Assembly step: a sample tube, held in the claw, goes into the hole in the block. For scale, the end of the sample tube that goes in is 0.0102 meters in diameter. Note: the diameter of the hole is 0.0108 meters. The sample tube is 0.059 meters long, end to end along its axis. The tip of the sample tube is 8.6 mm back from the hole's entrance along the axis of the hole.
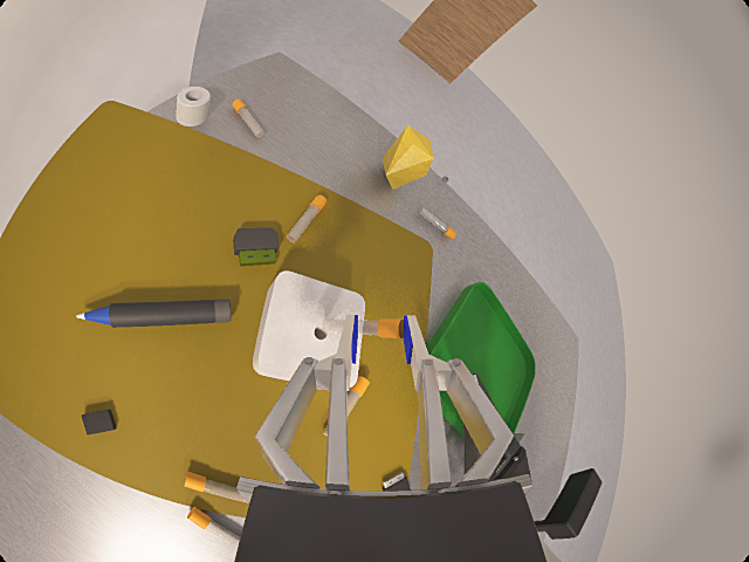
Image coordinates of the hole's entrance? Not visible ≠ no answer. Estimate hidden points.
(320, 332)

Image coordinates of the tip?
(325, 325)

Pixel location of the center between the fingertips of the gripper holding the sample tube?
(380, 324)

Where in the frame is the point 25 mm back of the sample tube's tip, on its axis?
(355, 326)

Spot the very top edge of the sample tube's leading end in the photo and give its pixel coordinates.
(324, 319)

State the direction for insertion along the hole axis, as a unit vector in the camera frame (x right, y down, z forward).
[-0.52, 0.32, 0.79]

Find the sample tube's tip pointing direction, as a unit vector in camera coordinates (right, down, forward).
[-0.90, 0.03, 0.44]

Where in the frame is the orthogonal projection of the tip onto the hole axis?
(325, 330)

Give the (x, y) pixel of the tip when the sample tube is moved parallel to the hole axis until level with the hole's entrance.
(321, 327)

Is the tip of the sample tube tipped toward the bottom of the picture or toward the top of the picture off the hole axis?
up

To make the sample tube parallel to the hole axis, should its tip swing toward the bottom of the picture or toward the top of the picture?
down

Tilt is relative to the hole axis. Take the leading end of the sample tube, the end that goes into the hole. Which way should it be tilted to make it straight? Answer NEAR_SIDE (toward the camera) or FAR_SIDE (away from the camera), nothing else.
FAR_SIDE

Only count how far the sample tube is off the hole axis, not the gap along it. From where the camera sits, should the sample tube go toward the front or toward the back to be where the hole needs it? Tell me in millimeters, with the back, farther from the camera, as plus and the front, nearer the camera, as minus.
-2 mm

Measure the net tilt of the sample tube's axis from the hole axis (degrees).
34°
